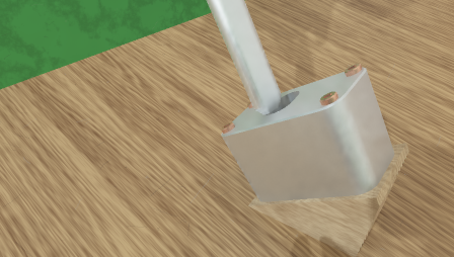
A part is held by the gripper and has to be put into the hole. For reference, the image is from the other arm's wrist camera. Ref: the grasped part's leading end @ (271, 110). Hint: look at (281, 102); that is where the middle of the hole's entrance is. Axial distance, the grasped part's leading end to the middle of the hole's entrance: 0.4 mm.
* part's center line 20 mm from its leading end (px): (252, 64)
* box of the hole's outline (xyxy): [264, 91, 299, 115]
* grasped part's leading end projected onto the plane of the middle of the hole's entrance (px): (271, 111)
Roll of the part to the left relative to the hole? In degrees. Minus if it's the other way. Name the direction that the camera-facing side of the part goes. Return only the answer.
+22
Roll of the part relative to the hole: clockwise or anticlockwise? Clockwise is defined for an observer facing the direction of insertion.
clockwise
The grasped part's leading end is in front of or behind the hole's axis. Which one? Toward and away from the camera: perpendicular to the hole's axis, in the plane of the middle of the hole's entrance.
in front
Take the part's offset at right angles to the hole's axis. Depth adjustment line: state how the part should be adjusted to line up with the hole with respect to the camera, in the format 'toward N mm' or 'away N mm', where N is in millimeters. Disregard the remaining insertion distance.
away 3.7 mm
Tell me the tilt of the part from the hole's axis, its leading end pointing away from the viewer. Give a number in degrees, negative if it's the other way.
-1
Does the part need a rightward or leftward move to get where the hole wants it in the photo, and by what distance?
Rightward, 5.5 mm
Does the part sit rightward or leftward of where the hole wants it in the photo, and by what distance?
Leftward, 5.5 mm
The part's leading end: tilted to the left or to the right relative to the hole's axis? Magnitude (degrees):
4 degrees left
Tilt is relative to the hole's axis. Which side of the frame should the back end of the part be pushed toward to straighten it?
Left
